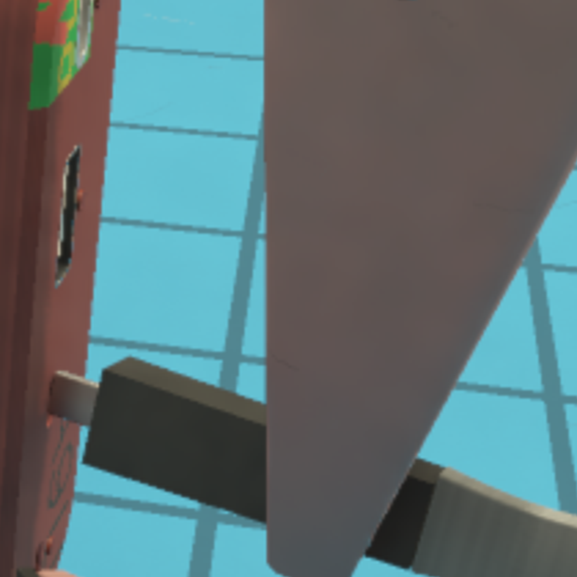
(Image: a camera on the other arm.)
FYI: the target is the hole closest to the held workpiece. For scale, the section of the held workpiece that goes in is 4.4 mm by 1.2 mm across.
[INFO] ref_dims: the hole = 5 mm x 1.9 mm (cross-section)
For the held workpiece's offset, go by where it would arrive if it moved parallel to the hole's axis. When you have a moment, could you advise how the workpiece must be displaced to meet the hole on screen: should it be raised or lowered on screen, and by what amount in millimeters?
Lowered, 0.9 mm
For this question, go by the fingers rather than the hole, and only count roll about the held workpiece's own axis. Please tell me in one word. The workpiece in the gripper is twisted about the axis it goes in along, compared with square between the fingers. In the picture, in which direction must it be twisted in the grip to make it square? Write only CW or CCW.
CCW
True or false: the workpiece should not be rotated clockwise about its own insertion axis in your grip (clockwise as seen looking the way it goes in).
True
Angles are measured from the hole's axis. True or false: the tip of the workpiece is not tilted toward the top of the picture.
False
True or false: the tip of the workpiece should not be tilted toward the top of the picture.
True
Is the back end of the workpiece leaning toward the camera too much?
Yes
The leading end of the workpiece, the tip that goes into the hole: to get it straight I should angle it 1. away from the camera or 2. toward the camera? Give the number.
2
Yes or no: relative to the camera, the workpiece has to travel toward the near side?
No
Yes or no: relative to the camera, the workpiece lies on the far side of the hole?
No
